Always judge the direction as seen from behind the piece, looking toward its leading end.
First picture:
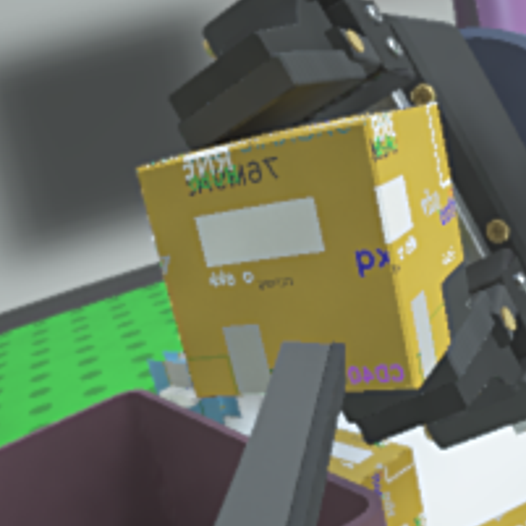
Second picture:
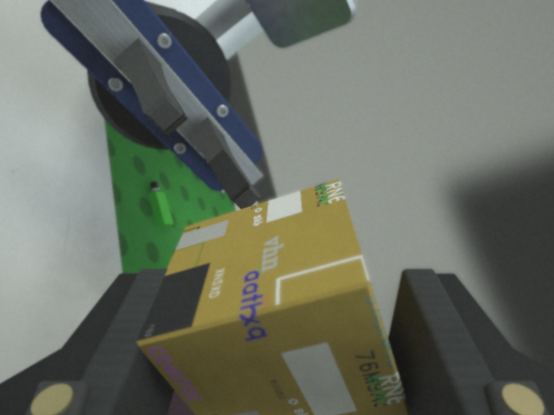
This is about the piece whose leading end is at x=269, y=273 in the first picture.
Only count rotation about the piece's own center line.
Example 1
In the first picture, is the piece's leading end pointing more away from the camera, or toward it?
Toward

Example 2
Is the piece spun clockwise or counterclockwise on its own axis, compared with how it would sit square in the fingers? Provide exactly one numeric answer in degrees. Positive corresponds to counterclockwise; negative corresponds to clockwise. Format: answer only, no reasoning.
19
